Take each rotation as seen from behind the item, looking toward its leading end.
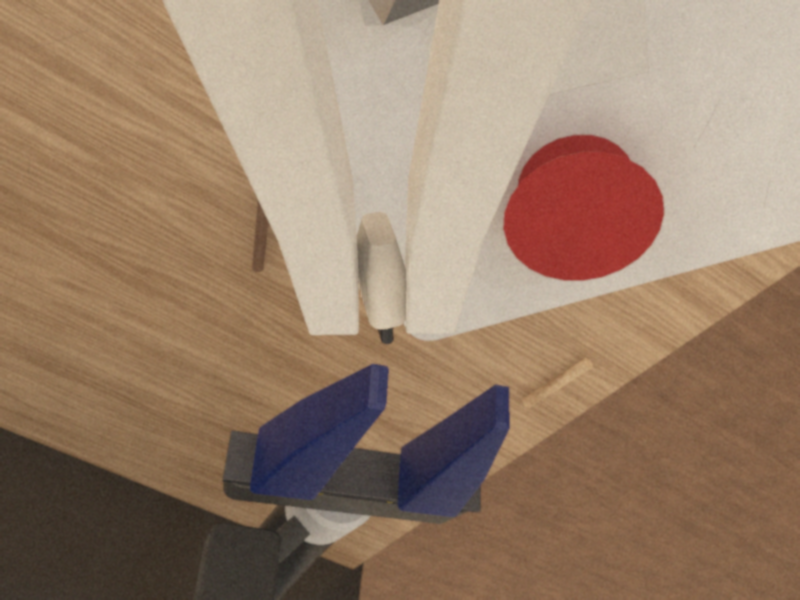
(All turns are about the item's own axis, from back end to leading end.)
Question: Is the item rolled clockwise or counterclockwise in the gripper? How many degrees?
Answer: Counterclockwise, 13°
